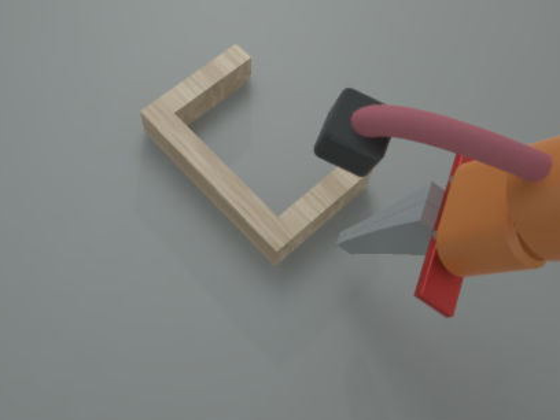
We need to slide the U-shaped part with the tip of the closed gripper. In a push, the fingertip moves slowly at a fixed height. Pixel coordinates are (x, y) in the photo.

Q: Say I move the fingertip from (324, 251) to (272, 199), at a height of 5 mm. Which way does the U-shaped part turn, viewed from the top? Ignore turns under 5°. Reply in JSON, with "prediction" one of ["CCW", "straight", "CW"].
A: {"prediction": "straight"}
